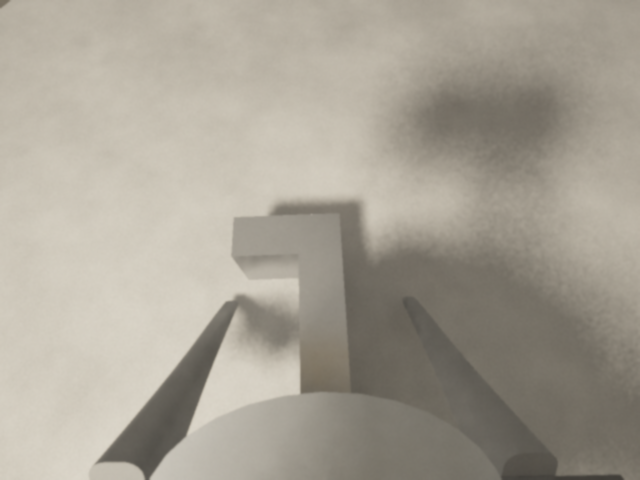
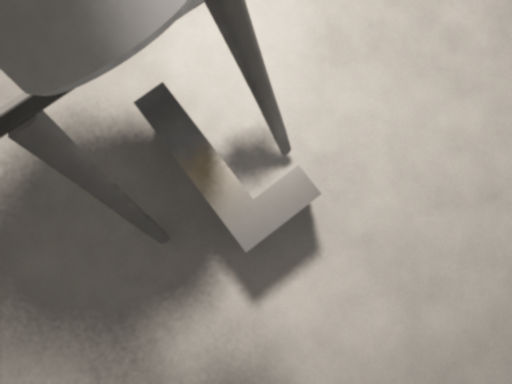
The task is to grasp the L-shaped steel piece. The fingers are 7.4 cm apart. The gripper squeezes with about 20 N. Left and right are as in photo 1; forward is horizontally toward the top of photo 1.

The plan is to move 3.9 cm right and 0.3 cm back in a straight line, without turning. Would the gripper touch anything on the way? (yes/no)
yes
